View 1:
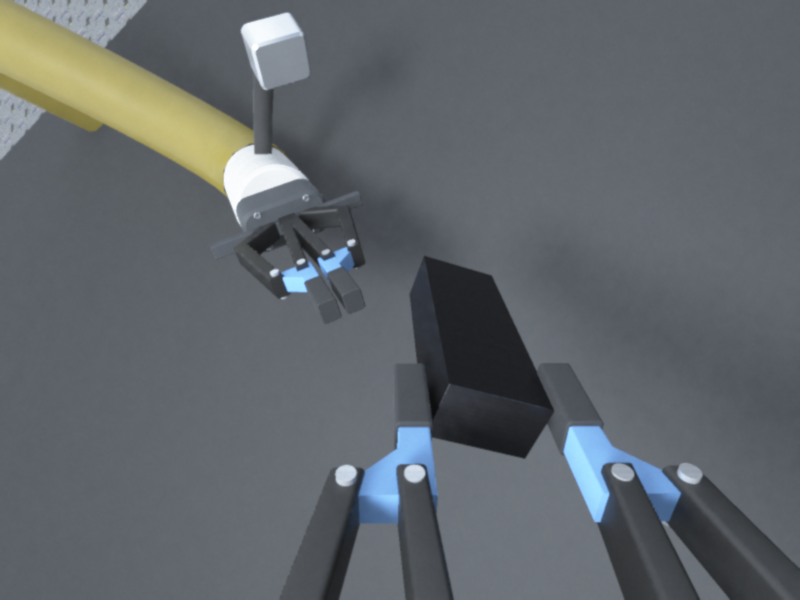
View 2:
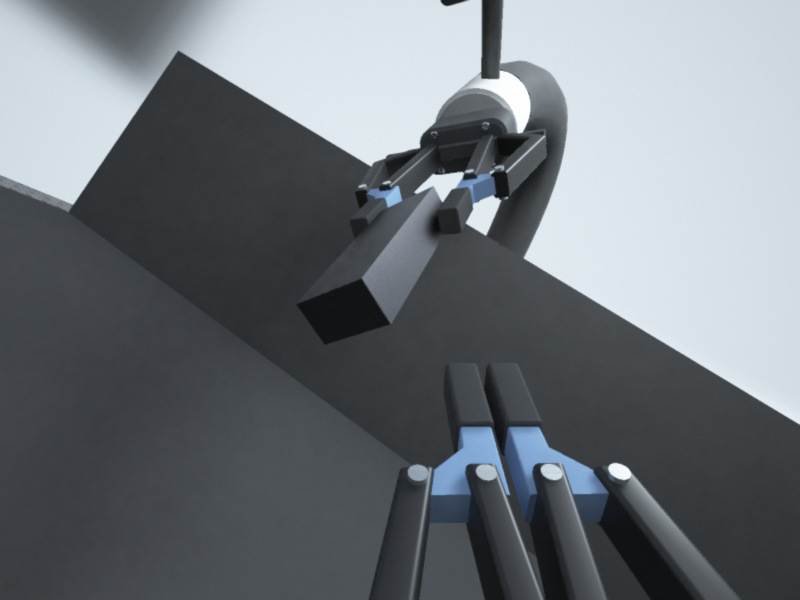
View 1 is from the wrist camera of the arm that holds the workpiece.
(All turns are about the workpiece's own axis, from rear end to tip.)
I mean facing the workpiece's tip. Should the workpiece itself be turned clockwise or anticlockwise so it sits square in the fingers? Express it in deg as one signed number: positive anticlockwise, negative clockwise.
-17

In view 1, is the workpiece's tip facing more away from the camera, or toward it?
away
